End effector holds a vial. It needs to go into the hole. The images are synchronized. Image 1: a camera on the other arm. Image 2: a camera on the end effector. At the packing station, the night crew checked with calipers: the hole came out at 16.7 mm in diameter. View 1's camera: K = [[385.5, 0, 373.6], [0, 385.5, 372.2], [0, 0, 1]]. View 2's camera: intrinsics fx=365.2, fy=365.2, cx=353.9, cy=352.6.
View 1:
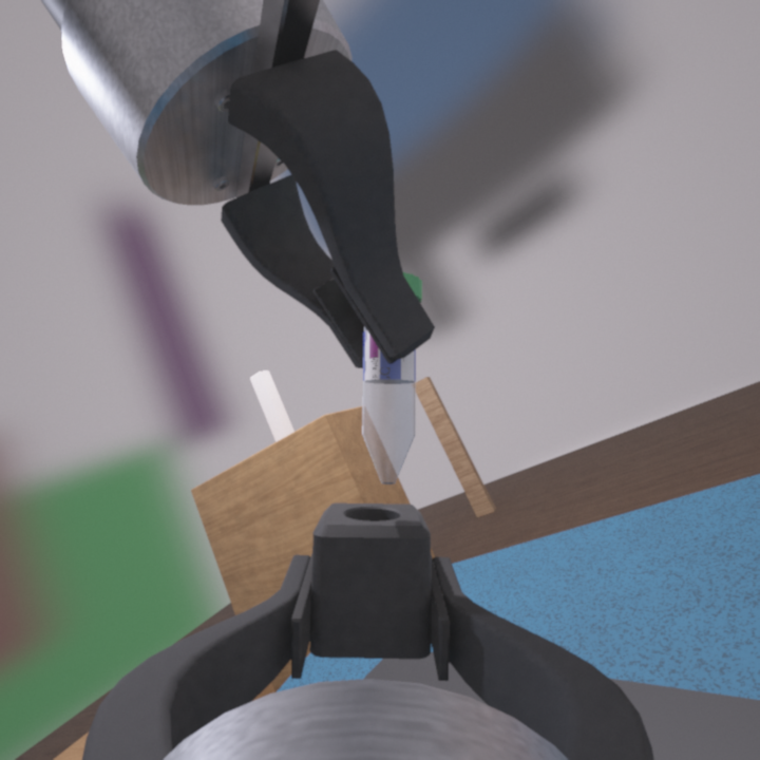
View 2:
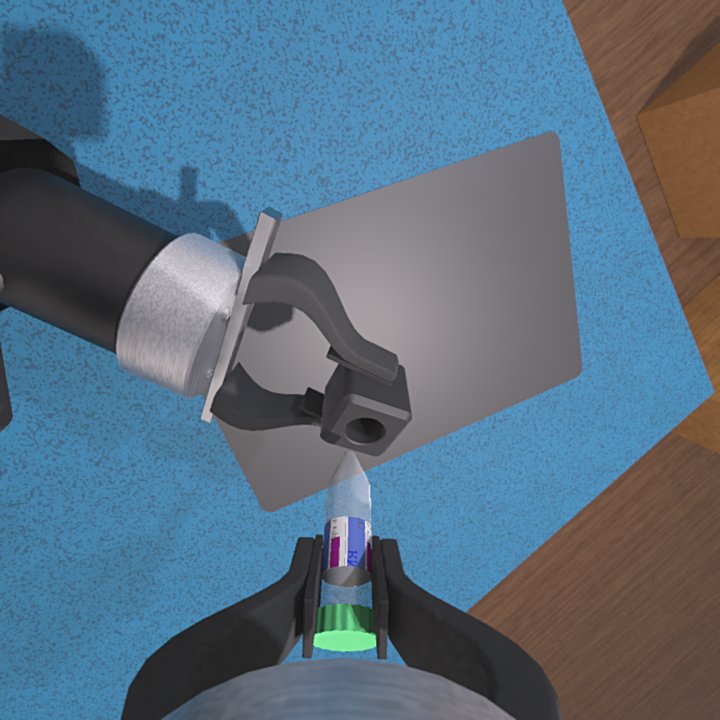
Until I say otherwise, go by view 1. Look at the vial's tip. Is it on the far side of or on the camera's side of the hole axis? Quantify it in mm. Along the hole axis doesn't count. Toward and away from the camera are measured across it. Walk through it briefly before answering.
View 1: leading end at [388, 483], hole at [372, 513]
View 2: leading end at [349, 454], hole at [364, 431]
Let g be the gap along the axis, d the offset away from view 1's camera, and s the offset to the right in view 1
s ≈ 4.4 mm
In view 1 it looks 8.2 mm out along the axis: 0.97 g + 0.23 d = 8.2
In view 2 it looks -6.2 mm across the axis (right is positive): 0.89 d - 0.46 s = -6.2
Solving: g = 9.6 mm, d = -4.7 mm
=> 4.7 mm to the camera's side
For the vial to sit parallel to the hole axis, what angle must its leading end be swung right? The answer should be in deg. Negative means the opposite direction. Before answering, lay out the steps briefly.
Leading end at [388, 483]
30 mm back along its center line: [389, 379]
If it were straight, that would be at [389, 379]
The difference has a component of 0.0 px right
At about 3.37 px/mm, that's 0.0 / 3.37 = 0.0 mm
Its rear end leans asin(0.0 / 30) = 0° that way
=> 0
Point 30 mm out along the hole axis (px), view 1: [374, 412]
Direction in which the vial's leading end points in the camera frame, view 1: [-0.01, 0.99, -0.11]
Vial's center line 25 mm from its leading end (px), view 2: [348, 515]
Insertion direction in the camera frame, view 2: [0.01, -0.62, 0.78]
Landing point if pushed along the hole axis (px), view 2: [349, 434]
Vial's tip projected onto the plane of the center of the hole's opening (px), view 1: [387, 517]
